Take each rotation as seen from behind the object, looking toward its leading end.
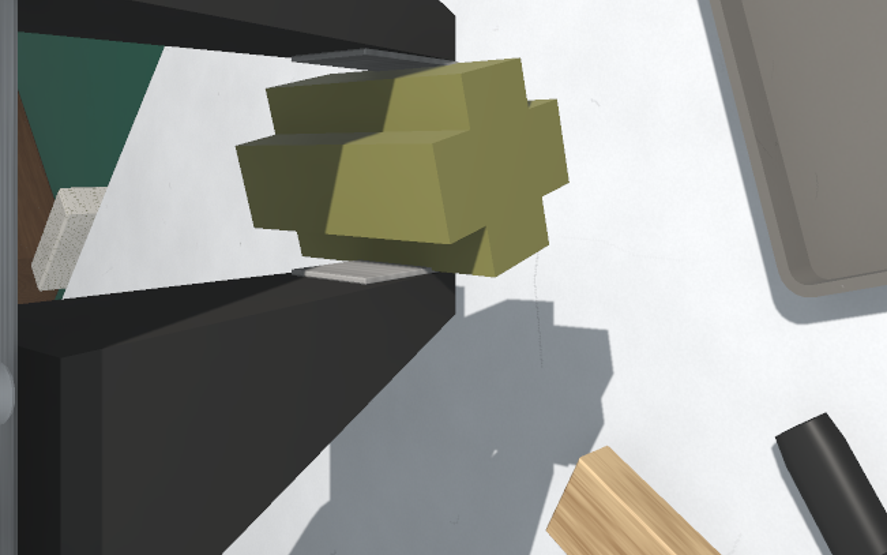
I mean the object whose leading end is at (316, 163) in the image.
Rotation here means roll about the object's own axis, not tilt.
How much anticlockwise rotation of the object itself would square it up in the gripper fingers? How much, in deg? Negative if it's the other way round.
-14.6
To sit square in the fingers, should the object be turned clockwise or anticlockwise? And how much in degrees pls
clockwise, 14.6 deg
